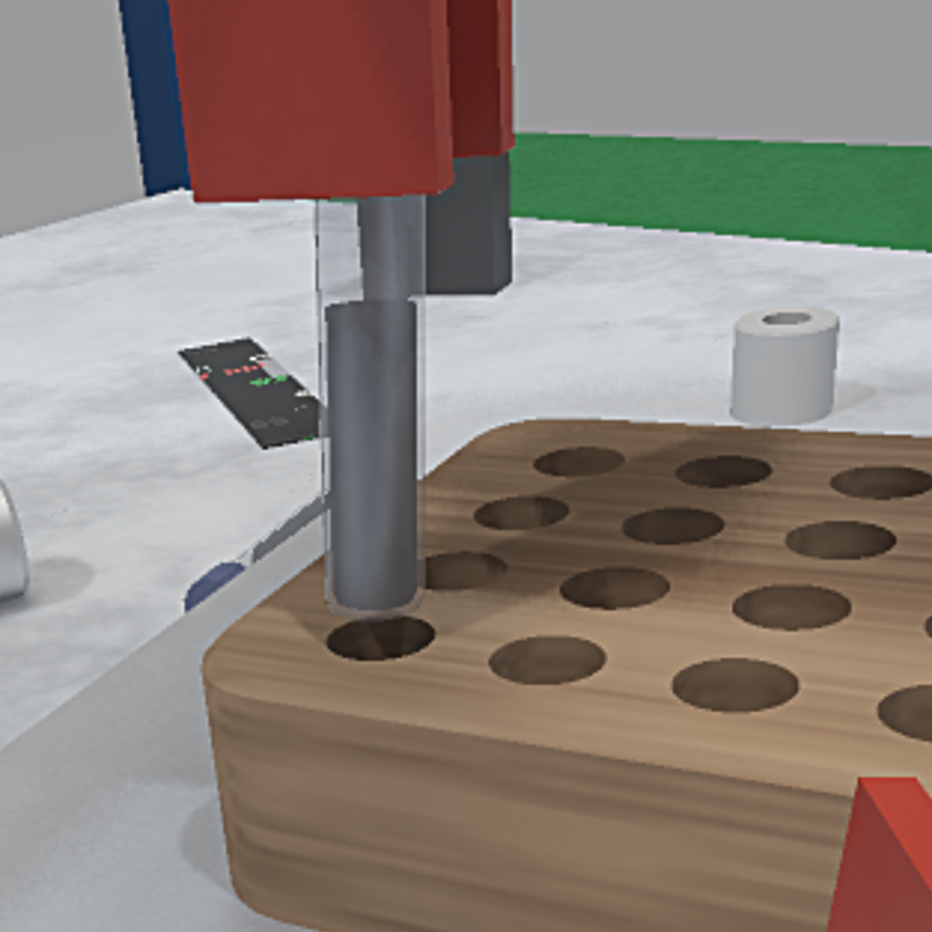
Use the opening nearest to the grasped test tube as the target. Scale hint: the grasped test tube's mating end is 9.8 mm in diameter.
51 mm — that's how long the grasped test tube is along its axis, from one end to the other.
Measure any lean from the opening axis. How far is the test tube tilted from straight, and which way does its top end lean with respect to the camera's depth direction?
6 degrees, top end away from the camera
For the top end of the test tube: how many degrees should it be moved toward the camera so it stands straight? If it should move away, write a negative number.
+6°
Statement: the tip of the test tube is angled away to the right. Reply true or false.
false
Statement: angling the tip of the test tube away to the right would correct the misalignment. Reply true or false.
true
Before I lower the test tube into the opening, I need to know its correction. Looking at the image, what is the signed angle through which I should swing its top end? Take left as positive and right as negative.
3°
